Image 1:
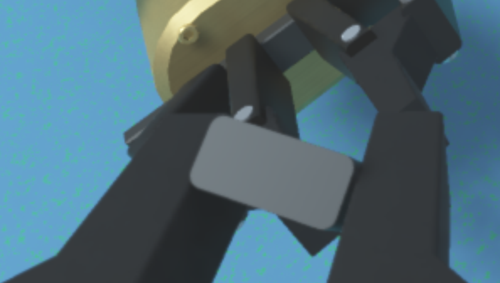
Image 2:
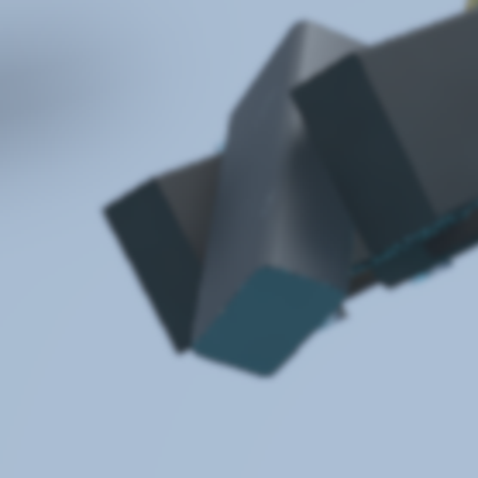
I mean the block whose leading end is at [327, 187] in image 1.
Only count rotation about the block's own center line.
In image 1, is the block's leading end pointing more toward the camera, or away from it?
away

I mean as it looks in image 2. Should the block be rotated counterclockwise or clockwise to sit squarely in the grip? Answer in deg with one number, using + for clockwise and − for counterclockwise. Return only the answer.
16.9

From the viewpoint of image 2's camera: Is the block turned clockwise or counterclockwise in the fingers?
counterclockwise
